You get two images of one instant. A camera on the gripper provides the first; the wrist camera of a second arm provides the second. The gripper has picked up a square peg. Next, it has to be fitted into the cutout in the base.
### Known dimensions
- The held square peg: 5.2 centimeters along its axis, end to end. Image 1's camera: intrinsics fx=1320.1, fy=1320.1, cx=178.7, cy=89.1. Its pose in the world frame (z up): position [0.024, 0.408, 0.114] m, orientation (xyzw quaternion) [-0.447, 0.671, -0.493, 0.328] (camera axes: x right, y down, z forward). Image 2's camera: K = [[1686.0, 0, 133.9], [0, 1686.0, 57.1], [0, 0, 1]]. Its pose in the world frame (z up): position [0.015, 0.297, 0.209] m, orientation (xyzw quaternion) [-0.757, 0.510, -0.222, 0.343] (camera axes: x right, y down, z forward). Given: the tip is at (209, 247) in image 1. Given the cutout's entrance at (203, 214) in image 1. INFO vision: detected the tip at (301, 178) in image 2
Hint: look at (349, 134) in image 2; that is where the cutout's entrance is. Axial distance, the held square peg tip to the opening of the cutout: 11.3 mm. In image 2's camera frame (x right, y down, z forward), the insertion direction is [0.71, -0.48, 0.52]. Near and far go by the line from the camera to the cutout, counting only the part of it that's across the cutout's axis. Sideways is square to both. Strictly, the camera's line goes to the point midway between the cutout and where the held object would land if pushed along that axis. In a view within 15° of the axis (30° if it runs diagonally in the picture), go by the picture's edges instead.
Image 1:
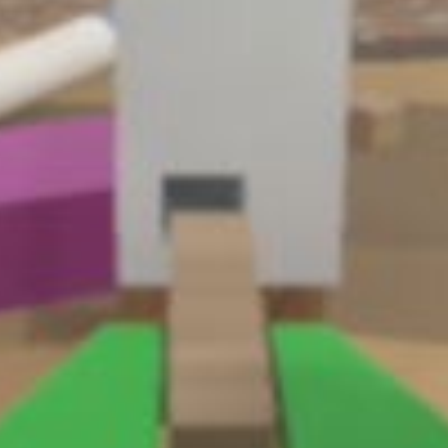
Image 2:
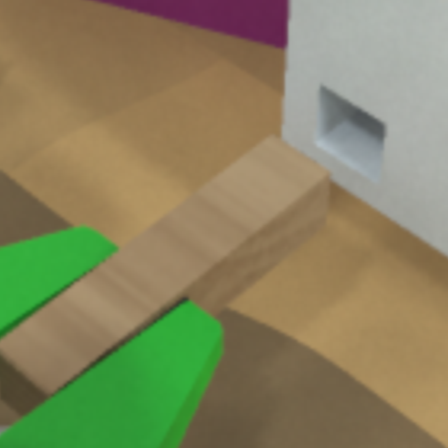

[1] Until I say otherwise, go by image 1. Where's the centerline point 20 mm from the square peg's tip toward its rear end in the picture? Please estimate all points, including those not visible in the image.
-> (213, 316)
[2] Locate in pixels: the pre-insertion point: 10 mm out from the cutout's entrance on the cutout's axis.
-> (204, 242)
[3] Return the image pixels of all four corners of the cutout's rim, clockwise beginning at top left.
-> (161, 174), (246, 174), (244, 252), (161, 252)
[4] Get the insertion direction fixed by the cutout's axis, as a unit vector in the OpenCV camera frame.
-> [0.00, -0.30, 0.95]
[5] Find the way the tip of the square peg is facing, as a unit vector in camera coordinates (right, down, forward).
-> [0.00, -0.30, 0.95]
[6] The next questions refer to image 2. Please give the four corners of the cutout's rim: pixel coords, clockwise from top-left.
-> (319, 83), (386, 124), (379, 185), (314, 143)
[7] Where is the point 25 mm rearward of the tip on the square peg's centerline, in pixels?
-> (176, 276)
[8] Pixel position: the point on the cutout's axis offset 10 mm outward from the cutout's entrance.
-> (303, 170)
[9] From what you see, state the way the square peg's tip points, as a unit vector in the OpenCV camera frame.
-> [0.71, -0.48, 0.52]
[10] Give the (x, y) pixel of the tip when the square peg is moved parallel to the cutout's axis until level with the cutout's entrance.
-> (353, 137)
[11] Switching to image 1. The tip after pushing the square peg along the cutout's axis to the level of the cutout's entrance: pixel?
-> (208, 215)
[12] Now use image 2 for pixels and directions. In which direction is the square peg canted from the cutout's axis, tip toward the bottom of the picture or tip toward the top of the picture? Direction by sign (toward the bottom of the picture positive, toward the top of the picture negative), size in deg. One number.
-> -0.1
